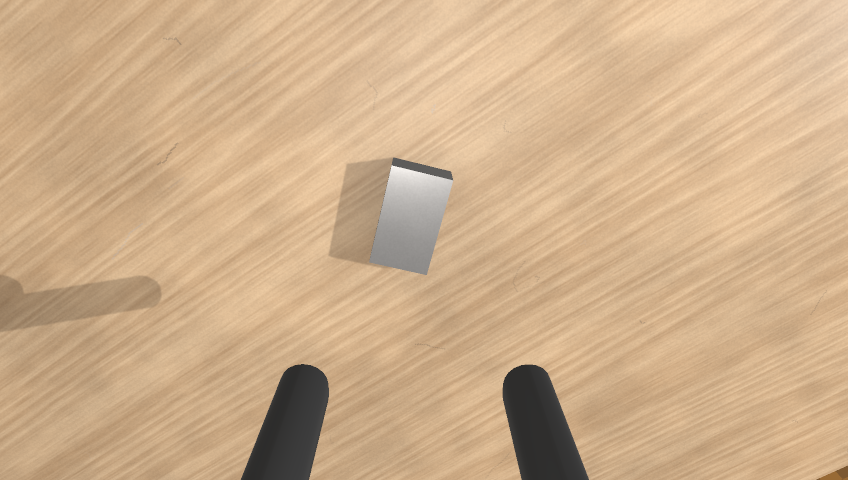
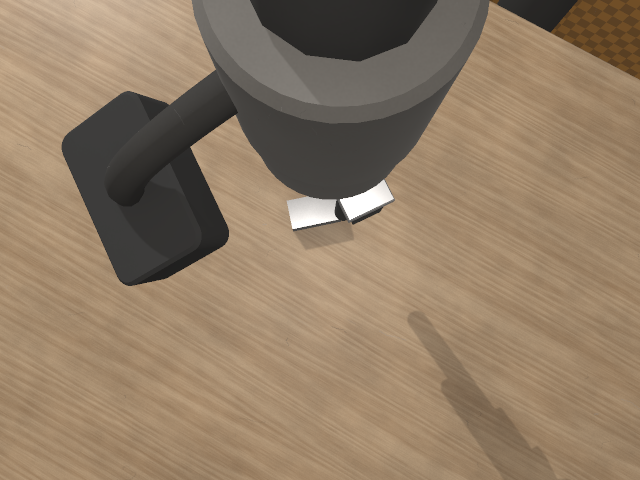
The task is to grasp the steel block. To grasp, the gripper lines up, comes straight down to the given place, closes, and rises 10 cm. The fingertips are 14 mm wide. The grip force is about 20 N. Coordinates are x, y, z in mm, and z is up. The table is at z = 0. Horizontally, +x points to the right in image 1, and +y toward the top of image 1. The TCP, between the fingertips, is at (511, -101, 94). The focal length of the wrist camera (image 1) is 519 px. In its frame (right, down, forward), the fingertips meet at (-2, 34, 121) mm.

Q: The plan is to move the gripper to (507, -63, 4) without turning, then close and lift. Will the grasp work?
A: No.
